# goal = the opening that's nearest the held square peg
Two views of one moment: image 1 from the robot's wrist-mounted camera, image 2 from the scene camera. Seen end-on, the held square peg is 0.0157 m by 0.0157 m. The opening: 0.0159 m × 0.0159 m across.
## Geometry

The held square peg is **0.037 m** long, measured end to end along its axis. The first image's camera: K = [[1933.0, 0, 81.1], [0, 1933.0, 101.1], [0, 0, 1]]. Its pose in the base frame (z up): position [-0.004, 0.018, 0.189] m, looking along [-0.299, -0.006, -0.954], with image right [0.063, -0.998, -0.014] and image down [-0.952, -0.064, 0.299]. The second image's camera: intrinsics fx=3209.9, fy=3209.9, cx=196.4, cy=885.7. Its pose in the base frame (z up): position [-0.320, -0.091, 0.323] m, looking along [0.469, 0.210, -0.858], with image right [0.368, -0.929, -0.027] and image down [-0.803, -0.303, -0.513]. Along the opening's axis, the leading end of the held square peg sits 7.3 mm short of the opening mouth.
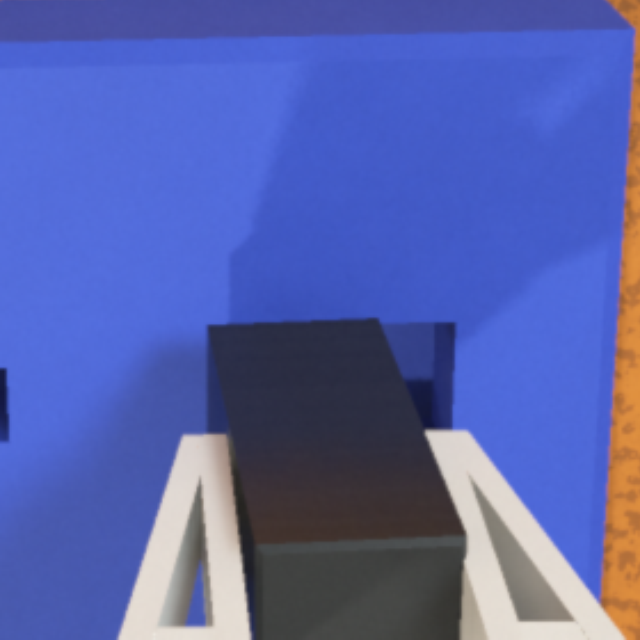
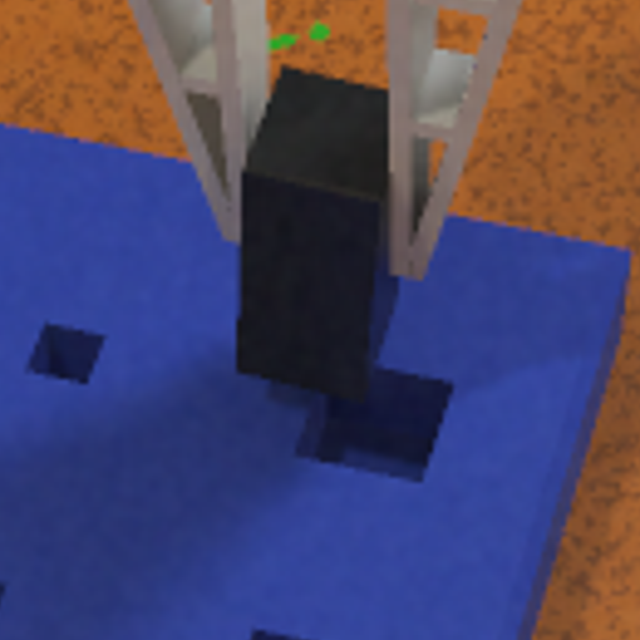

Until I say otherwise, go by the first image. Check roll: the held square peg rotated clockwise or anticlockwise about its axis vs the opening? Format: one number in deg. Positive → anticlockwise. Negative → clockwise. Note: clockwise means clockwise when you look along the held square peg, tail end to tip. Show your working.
Across its tip, its midline runs from (212, 398) to (369, 391)
Matched to the opening, that would run from (212, 398) to (369, 391)
So it's rolled about 0°
Answer: 0
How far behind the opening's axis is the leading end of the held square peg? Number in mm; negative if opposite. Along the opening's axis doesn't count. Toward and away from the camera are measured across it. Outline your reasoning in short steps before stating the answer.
The first image: tip at (290, 395), opening at (370, 399)
The second image: tip at (316, 339), opening at (374, 419)
Let g be the gap along the axis, d the offset away from the first image's camera, and s the offset to the right in the first image
s ≈ -7.2 mm
In the first image it looks -2.3 mm out along the axis: 0.46 g + 0.89 d + 0.04 s = -2.3
In the second image it looks 9.3 mm out along the axis: 0.63 g - 0.78 d = 9.3
Solving: g = 7.3 mm, d = -6.0 mm
Answer: -6.0
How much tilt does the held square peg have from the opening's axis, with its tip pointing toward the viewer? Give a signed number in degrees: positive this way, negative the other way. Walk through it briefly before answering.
If it were straight, the held square peg would be seen about 26° from end-on
It's seen about 30° from end-on
Its tail end leans 30 - 26 = 4° away from the viewer, so its tip points toward the viewer
Answer: 4
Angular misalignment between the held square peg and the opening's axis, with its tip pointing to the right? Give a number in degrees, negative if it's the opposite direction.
-2
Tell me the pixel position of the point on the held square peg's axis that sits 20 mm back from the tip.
(324, 511)
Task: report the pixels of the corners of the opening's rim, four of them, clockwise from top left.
(289, 325), (455, 321), (450, 471), (288, 474)
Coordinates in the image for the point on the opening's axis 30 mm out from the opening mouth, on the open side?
(418, 561)
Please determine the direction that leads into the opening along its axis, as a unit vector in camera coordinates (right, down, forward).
[0.01, -0.30, 0.95]
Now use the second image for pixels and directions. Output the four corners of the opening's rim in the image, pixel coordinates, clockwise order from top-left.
(328, 356), (454, 383), (422, 483), (293, 455)
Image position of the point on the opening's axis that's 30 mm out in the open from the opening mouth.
(380, 249)
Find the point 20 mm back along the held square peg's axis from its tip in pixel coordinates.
(324, 231)
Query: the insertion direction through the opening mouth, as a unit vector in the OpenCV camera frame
[0.03, 0.51, 0.86]
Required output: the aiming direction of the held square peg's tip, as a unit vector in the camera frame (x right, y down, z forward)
[-0.01, 0.46, 0.89]
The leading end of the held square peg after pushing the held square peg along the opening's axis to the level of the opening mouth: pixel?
(316, 378)
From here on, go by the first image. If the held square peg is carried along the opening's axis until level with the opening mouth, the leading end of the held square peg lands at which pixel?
(284, 361)
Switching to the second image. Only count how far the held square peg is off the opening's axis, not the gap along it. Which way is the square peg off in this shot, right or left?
It's off to the left.
